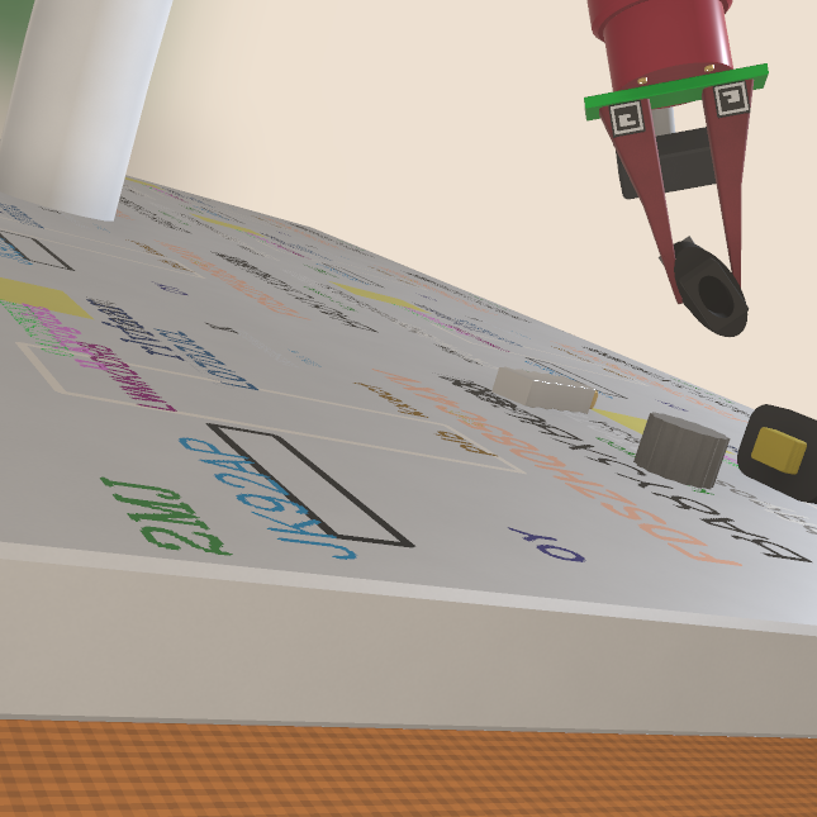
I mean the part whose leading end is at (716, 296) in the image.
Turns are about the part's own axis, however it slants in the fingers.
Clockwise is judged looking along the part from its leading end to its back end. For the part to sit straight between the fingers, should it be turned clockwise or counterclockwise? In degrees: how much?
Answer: clockwise, 26°

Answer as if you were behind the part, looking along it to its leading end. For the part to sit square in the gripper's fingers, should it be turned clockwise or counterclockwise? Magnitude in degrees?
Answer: counterclockwise, 26°

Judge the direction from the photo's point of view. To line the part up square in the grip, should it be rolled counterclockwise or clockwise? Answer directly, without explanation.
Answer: clockwise
